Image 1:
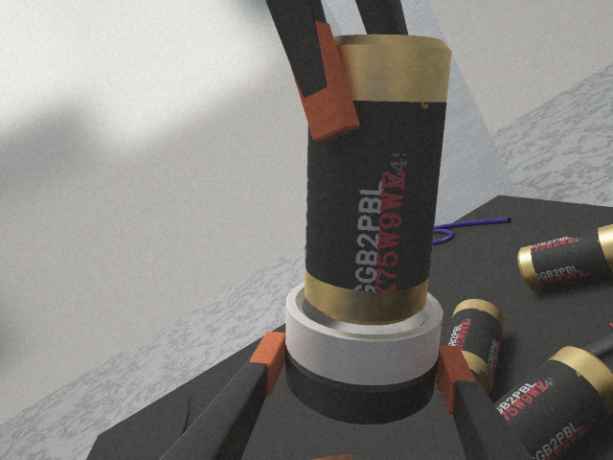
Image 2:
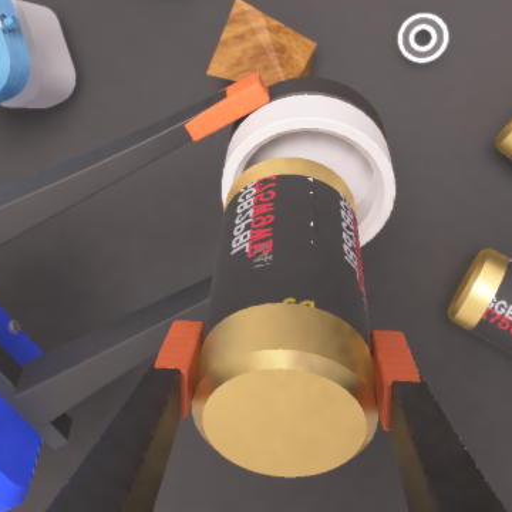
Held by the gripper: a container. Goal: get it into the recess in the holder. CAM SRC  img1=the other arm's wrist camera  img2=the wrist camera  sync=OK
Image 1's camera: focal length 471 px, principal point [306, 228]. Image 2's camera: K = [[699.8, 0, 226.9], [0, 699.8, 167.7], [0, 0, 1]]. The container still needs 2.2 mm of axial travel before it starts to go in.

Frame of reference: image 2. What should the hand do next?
Shift the container 4 mm right and 2 mm closer to the camera. Then push it straight in.
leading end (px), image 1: [364, 300]
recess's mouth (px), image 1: [363, 301]
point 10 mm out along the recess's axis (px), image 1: [365, 265]
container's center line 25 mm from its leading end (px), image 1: [370, 205]
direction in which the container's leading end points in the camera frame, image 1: [-0.02, 0.96, 0.28]
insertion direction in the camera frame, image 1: [-0.02, 0.96, 0.28]
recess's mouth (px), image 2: [307, 194]
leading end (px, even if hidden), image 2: [289, 207]
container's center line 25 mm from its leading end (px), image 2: [287, 277]
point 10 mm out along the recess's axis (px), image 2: [307, 219]
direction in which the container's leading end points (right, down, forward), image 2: [0.09, -0.52, 0.85]
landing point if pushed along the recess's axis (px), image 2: [289, 202]
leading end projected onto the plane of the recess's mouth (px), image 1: [363, 308]
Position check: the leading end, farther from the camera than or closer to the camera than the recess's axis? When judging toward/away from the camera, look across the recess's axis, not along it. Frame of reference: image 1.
closer
